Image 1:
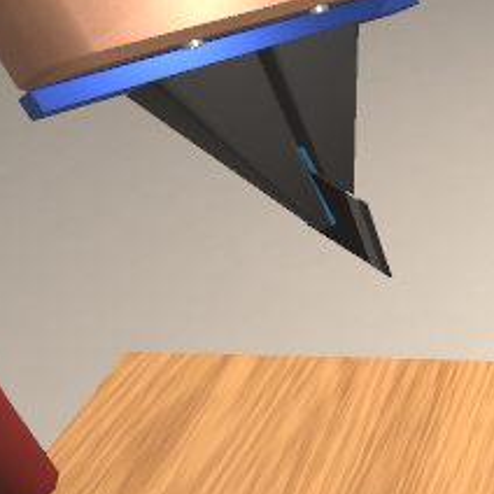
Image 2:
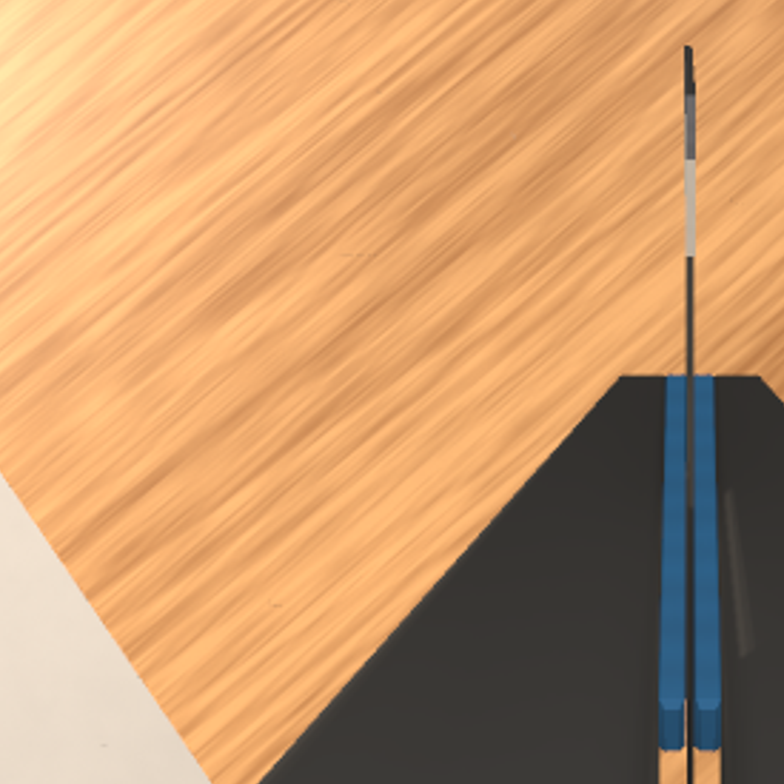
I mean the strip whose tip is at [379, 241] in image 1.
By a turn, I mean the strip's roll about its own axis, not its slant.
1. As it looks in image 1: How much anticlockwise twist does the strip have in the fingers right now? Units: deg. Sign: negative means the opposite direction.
1

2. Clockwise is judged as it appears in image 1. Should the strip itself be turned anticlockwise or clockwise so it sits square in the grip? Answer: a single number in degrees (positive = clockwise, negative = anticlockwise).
1
